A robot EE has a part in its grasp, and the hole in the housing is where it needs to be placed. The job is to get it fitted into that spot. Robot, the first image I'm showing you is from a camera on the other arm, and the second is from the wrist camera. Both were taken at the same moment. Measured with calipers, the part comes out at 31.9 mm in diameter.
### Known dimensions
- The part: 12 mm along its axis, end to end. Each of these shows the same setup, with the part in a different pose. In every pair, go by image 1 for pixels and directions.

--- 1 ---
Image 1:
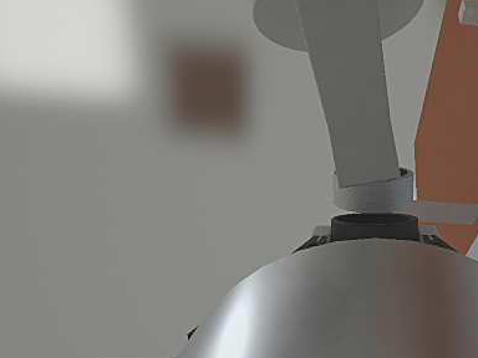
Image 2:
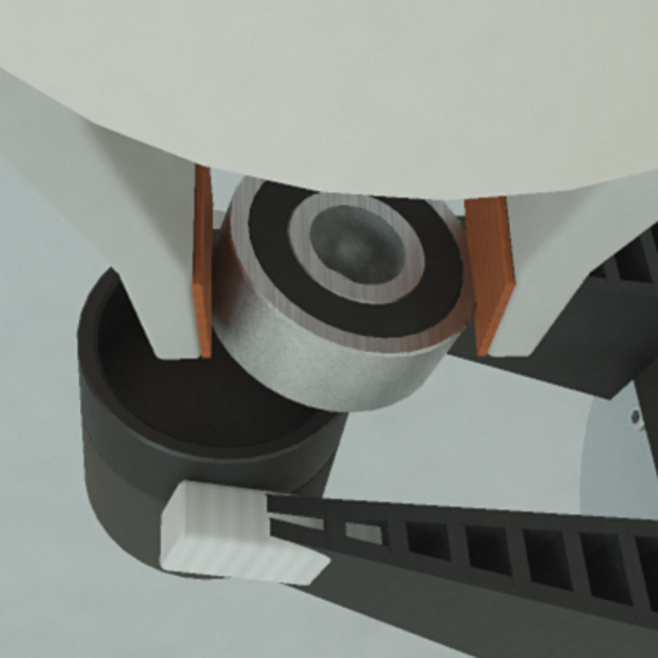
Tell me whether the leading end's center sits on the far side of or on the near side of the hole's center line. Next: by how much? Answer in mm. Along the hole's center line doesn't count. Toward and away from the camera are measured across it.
Near side, 12 mm
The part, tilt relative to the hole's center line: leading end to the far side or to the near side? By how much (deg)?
Far side, 10°
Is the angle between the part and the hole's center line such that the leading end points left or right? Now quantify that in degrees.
0°
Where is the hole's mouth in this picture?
(374, 217)

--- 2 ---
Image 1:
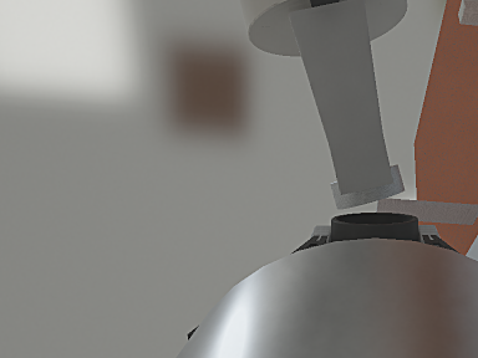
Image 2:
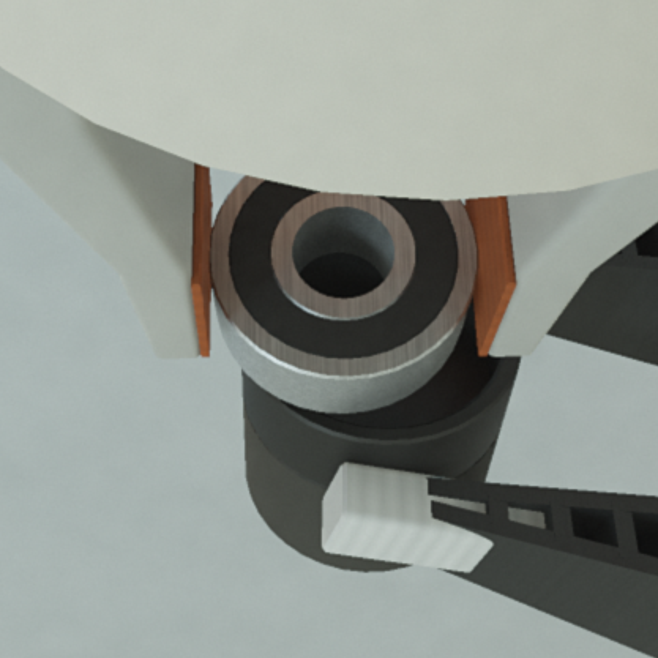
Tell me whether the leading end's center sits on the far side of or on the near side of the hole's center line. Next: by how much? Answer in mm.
Far side, 6 mm
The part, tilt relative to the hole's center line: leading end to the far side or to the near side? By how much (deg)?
Near side, 1°
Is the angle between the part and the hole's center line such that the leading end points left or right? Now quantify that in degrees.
Right, 15°
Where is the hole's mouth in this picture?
(374, 217)

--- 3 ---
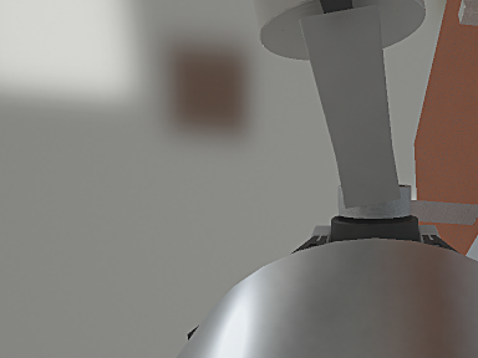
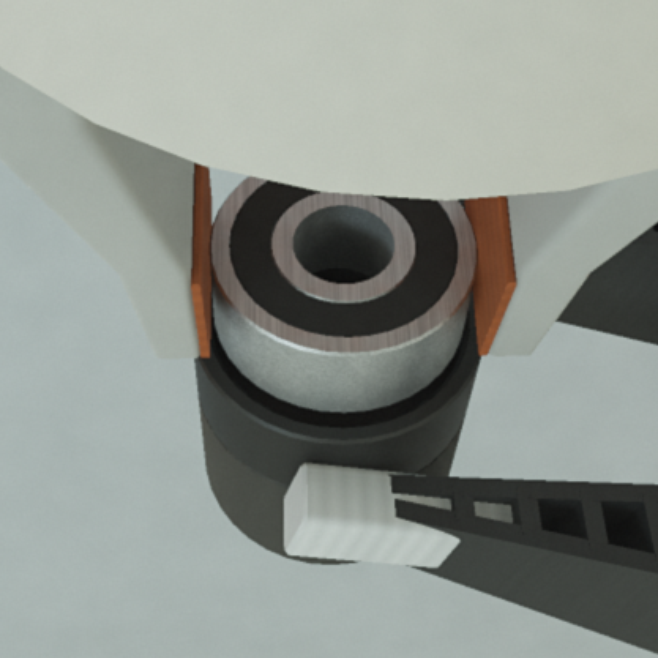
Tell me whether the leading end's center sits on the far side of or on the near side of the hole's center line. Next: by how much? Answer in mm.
0 mm
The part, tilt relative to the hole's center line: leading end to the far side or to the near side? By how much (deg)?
0°
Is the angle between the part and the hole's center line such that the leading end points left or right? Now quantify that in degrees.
0°
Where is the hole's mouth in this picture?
(374, 217)

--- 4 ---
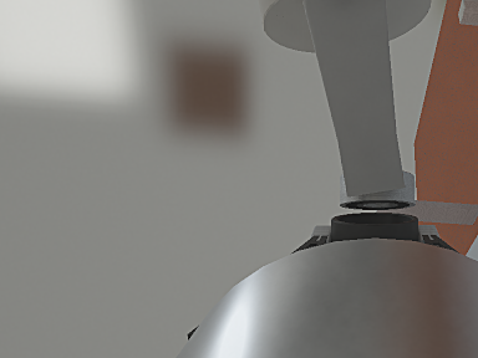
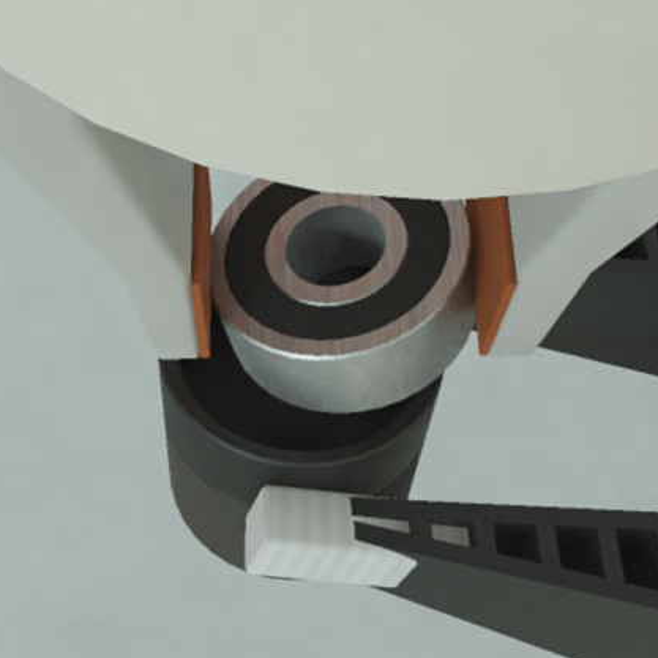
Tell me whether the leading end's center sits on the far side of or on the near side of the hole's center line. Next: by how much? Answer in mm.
Near side, 6 mm
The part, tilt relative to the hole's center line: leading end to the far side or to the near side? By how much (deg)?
Near side, 14°
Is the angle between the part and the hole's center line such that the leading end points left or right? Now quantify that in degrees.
0°
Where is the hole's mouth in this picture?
(374, 217)

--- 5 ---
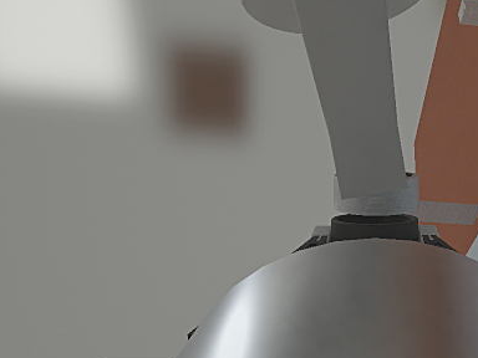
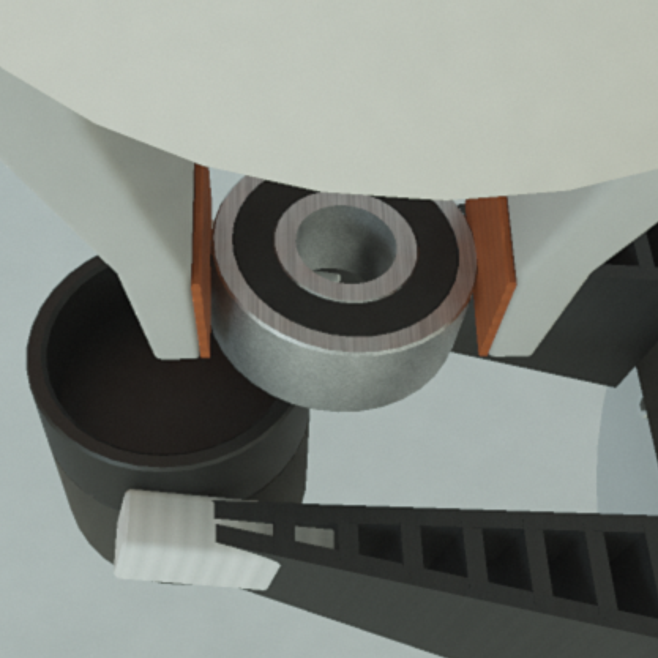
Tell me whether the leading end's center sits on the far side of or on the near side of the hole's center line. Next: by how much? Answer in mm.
Near side, 21 mm
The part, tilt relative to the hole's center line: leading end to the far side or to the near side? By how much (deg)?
Far side, 5°
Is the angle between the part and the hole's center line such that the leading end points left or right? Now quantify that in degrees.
0°
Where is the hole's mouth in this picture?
(374, 217)

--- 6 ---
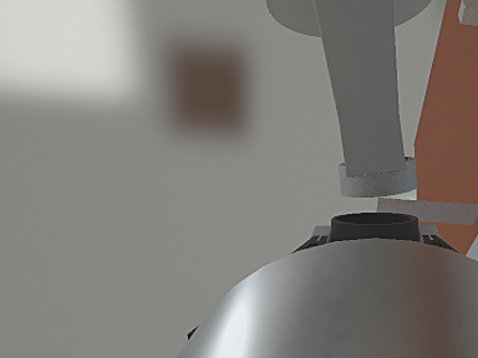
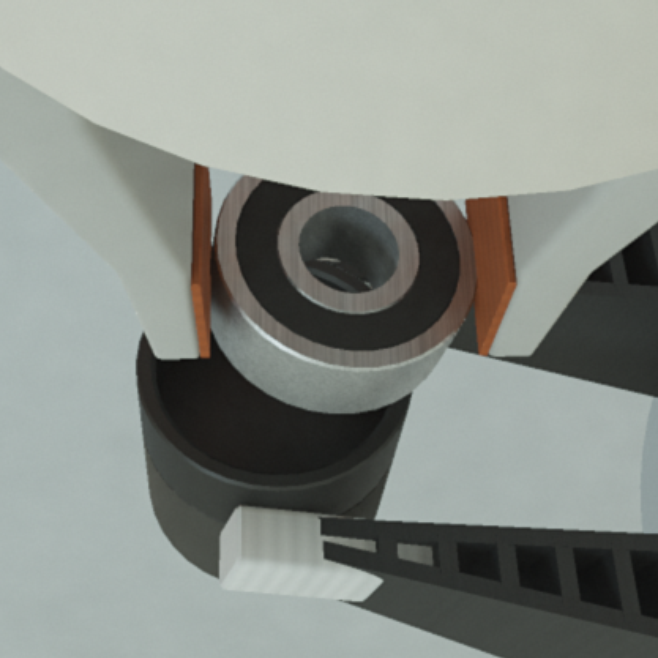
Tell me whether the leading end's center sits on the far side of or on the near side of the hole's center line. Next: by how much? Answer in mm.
Near side, 6 mm
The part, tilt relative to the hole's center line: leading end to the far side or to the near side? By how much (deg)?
Far side, 6°
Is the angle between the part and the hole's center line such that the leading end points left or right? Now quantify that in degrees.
Right, 5°
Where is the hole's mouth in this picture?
(374, 217)
